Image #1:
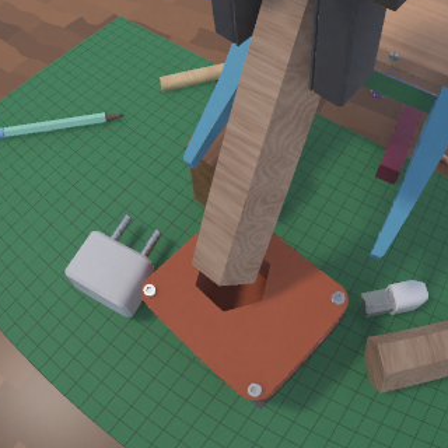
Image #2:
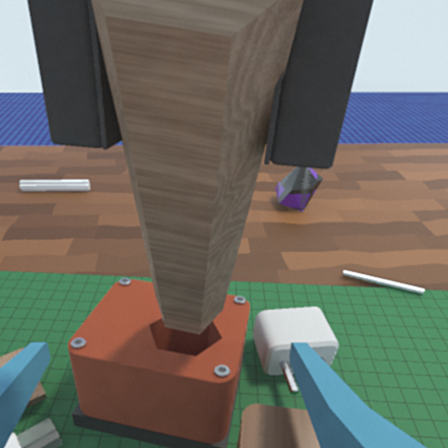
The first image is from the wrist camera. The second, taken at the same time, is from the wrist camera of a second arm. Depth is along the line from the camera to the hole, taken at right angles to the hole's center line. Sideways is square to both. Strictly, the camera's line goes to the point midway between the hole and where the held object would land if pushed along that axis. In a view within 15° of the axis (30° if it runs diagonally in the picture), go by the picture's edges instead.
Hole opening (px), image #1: (232, 275)
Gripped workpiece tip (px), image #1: (226, 262)
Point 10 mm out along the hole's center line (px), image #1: (230, 268)
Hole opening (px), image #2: (185, 331)
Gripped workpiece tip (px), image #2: (189, 302)
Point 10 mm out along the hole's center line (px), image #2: (185, 312)
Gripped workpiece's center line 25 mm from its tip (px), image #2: (189, 276)
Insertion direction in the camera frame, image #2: [-0.04, 0.80, 0.59]
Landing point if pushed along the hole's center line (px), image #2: (187, 332)
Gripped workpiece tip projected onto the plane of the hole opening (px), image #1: (230, 273)
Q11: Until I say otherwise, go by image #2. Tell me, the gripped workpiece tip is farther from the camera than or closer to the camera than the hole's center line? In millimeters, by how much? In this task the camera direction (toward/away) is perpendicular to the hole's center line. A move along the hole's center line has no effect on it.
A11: 0.3 mm closer
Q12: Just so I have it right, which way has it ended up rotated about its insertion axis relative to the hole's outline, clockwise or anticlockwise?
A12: Anticlockwise
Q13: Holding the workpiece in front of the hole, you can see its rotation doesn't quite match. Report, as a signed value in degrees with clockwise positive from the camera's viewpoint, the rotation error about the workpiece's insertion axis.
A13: -2 degrees
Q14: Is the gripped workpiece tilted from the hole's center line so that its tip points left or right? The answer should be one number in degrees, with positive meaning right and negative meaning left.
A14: 1
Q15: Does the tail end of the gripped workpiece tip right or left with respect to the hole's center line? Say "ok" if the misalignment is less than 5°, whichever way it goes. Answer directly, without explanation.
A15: ok
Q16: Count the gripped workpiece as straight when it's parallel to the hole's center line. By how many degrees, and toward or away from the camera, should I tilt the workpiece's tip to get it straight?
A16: 35 degrees, toward the camera.
